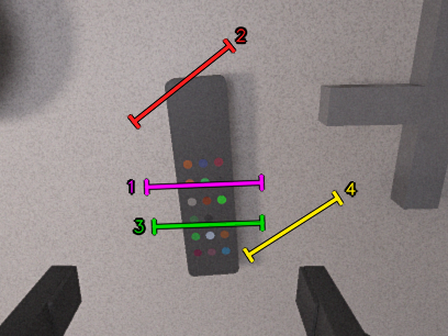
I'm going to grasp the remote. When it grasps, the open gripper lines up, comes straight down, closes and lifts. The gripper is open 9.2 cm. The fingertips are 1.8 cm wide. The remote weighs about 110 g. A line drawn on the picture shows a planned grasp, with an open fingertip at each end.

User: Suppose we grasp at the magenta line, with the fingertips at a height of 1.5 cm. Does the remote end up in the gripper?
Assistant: Yes
